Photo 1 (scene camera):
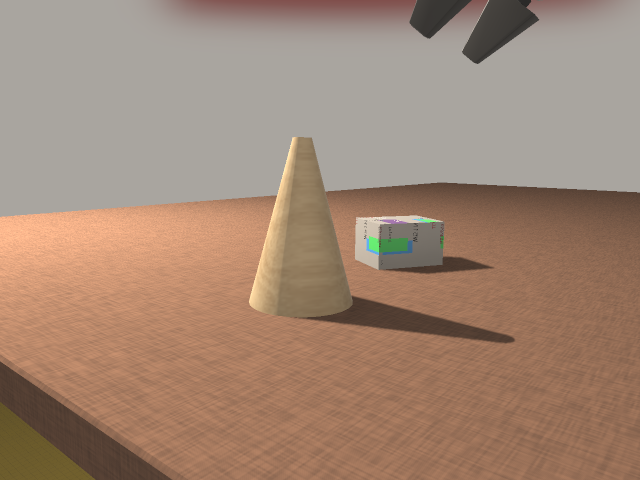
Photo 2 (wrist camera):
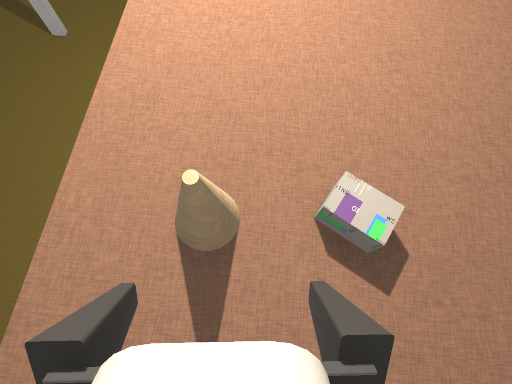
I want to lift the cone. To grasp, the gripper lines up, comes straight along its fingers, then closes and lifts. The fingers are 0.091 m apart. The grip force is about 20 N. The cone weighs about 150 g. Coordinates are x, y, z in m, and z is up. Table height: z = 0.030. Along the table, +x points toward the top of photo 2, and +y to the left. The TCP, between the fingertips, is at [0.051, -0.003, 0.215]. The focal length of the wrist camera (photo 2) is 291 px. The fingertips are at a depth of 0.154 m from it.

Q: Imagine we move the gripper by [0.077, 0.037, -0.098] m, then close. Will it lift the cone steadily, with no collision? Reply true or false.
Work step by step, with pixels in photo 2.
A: Open fingertips: [144, 209] and [242, 209]
Their height above the table: 0.087 m
Way in: clear.
The fingers overlap it by 0.006 m from their tips.
They meet a corner or a slope.
That's too steep for friction to hold.
Answer: false

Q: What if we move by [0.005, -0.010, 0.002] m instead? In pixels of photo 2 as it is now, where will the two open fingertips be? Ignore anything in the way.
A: [156, 284] and [328, 282]

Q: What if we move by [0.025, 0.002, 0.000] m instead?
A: [139, 246] and [302, 245]

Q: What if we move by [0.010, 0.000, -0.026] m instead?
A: [153, 278] and [299, 277]

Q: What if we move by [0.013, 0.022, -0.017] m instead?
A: [112, 271] and [266, 269]

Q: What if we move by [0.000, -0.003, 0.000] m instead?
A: [142, 293] and [314, 291]

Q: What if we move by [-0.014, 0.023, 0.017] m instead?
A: [68, 324] and [270, 320]

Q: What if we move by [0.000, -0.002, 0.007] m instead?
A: [136, 293] and [316, 290]

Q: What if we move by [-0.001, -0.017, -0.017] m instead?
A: [175, 296] and [331, 294]
